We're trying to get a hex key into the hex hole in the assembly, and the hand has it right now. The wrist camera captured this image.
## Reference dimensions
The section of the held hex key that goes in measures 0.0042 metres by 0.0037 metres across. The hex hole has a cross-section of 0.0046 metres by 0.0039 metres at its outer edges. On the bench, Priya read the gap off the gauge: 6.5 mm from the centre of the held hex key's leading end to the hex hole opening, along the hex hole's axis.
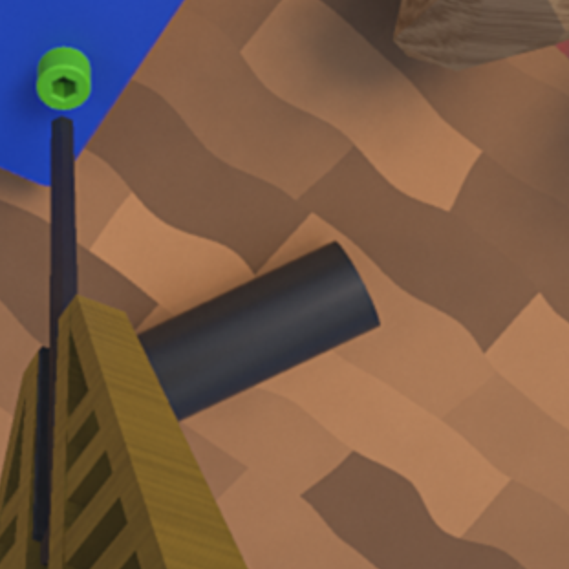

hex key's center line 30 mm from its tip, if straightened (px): [60, 250]
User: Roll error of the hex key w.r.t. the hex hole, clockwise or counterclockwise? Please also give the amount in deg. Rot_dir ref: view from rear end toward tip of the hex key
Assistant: counterclockwise, 2 degrees
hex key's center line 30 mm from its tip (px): [63, 250]
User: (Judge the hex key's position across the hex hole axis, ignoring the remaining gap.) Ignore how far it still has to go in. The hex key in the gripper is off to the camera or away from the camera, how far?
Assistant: Away from the camera, 2.7 mm.
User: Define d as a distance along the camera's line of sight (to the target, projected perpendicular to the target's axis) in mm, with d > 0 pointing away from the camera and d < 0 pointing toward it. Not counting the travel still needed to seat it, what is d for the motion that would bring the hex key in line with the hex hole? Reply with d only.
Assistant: -2.7
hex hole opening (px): [63, 89]
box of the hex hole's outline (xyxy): [51, 78, 75, 99]
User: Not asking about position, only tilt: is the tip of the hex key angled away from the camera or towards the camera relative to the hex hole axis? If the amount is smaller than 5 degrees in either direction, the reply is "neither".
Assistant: neither
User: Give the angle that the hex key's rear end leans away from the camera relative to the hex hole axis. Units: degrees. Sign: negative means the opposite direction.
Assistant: 0
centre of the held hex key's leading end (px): [62, 125]
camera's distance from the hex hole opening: 18.4 cm
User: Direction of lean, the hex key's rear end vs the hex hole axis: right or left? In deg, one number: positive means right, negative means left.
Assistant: 1
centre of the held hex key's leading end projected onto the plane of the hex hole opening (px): [62, 102]
